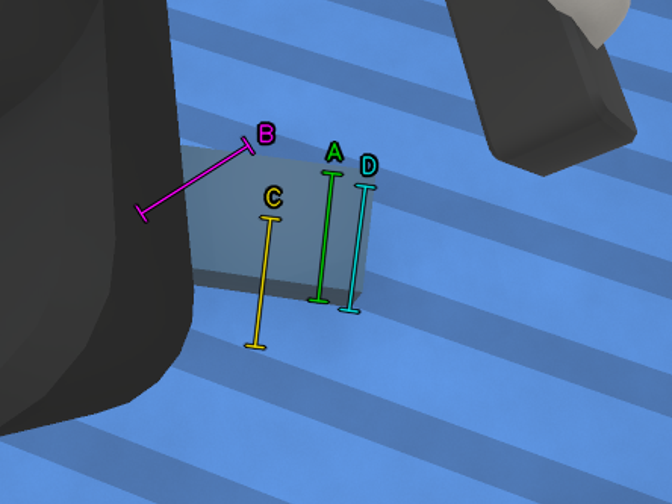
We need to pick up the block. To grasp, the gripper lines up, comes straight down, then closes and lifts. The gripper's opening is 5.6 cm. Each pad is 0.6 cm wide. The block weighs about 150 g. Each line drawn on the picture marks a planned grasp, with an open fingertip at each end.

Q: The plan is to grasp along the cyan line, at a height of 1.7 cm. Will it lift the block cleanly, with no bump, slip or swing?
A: Yes
